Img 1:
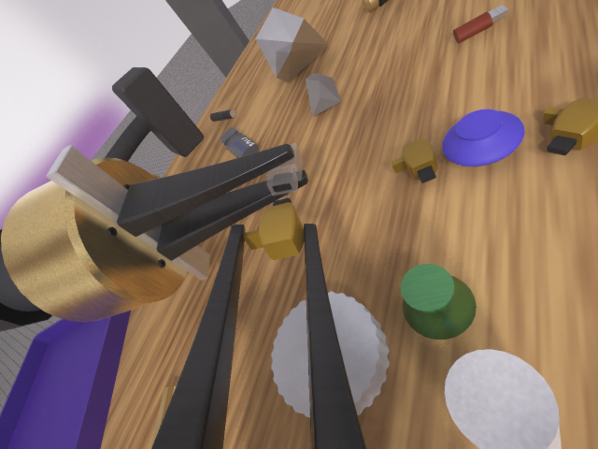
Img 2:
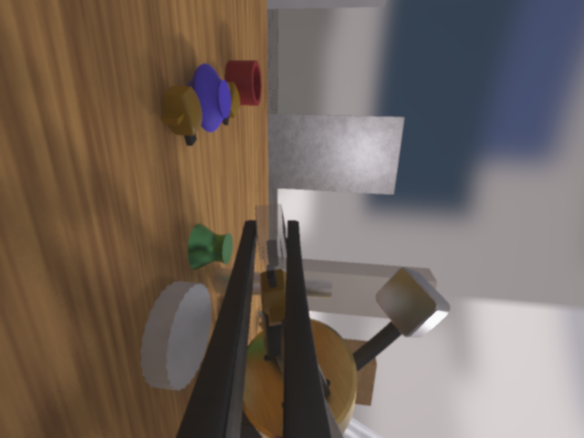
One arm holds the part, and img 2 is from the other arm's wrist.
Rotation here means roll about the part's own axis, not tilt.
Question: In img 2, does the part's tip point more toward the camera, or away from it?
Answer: toward

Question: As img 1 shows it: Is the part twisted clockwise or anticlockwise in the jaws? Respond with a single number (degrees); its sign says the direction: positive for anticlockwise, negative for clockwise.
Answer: 18

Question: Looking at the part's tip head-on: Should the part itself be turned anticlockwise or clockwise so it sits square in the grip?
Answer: anticlockwise
